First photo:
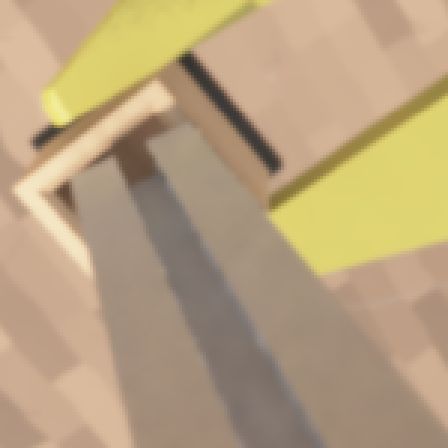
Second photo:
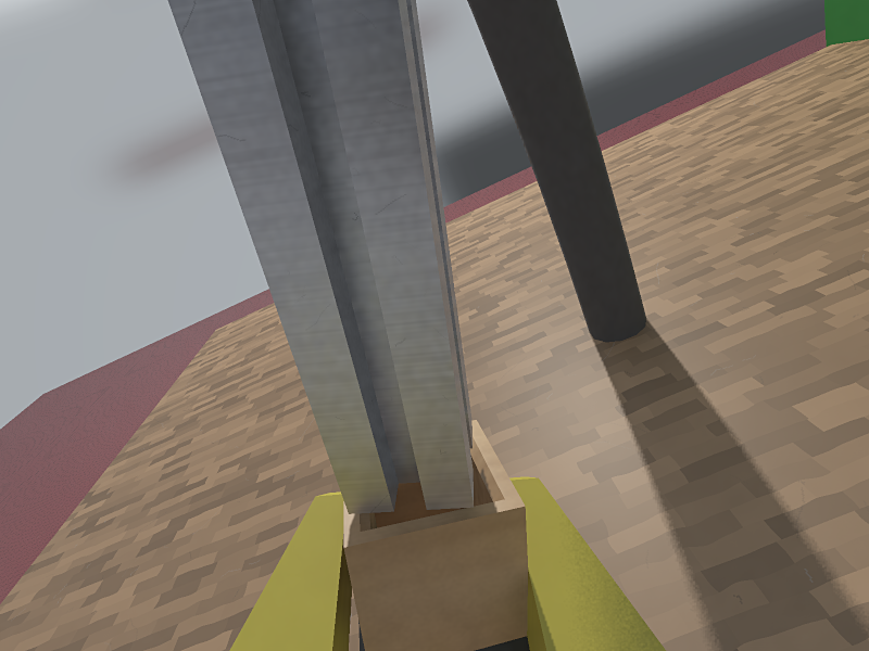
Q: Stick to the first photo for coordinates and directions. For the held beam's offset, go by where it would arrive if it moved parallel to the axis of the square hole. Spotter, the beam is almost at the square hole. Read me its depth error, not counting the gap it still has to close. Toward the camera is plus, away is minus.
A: +0.8 mm

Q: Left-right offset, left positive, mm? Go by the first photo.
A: -1.5 mm

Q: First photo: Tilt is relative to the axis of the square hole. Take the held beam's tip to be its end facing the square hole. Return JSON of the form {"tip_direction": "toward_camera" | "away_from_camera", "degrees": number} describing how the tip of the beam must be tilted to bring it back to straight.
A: {"tip_direction": "toward_camera", "degrees": 6}

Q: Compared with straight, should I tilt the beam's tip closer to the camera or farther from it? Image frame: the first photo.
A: Closer to the camera.

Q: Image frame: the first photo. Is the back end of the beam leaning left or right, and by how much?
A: Right, 10°

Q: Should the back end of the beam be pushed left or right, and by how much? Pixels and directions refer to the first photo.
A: Left, 10°

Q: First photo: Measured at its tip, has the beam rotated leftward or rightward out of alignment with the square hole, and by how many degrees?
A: Leftward, 10°

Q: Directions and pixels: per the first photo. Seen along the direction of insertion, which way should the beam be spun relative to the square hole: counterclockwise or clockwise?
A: It should be spun counterclockwise.
